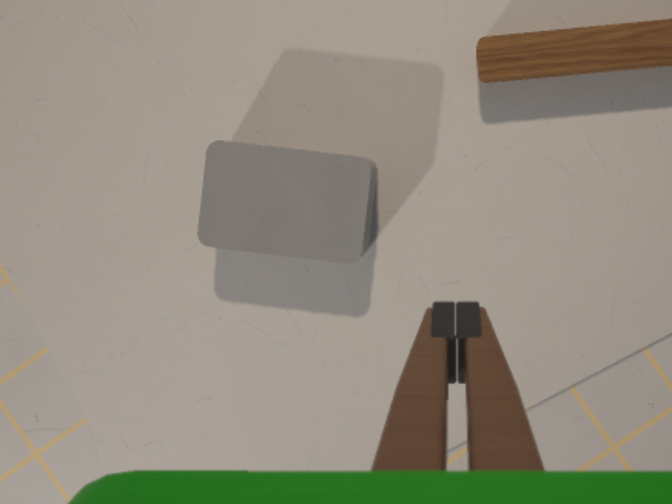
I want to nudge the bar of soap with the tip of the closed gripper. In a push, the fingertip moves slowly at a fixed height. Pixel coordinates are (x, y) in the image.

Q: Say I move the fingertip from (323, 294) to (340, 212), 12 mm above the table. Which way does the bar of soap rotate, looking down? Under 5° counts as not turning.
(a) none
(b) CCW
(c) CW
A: b
